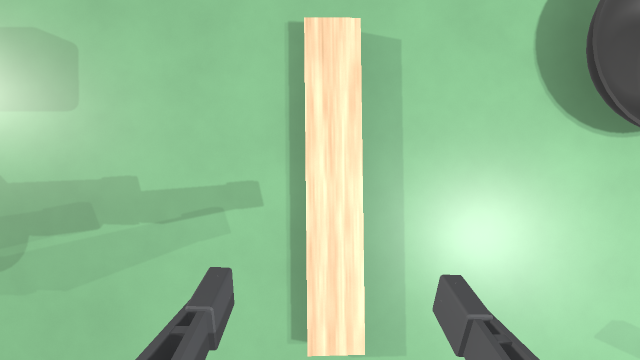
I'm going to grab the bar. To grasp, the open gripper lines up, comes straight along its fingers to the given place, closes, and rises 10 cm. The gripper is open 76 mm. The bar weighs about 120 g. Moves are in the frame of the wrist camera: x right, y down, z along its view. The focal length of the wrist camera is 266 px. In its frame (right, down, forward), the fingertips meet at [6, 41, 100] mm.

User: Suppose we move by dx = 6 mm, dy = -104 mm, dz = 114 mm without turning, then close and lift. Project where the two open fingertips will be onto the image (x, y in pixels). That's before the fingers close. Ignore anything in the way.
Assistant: [287, 100] and [381, 104]

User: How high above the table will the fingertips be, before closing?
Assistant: 10 mm

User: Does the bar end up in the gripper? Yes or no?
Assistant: Yes

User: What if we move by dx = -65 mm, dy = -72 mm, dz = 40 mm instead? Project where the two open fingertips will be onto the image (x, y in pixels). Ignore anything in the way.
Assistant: [134, 117] and [279, 124]

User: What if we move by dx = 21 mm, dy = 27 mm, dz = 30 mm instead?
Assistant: [296, 316] and [450, 321]

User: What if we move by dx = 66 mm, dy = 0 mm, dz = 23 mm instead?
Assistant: [393, 266] and [555, 272]

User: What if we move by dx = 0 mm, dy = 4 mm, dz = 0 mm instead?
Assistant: [233, 297] and [435, 303]
